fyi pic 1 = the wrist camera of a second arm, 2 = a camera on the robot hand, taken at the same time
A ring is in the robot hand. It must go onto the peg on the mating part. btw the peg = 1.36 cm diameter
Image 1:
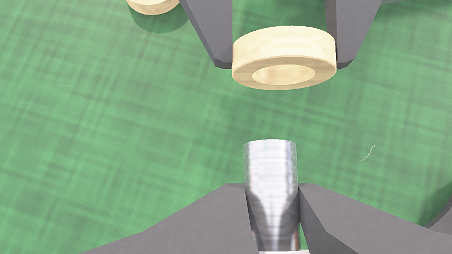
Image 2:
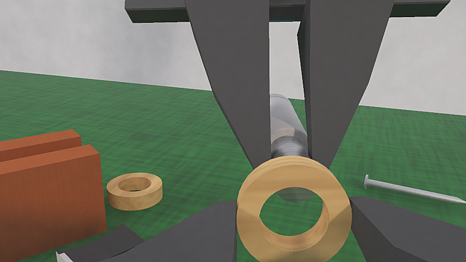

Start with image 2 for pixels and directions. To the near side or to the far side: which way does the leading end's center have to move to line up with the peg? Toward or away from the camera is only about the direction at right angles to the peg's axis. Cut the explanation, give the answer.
Far side
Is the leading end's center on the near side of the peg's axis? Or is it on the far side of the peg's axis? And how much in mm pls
Near side, 2.8 mm
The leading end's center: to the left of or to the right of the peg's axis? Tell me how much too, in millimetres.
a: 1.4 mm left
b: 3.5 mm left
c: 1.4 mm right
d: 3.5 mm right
b
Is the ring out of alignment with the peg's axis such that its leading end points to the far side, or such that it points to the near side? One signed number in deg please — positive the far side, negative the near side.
3
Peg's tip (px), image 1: [269, 145]
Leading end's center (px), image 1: [283, 75]
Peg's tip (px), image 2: [296, 182]
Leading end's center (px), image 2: [290, 206]
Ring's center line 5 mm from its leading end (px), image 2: [292, 214]
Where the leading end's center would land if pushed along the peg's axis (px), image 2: [282, 177]
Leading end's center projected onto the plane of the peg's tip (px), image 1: [286, 143]
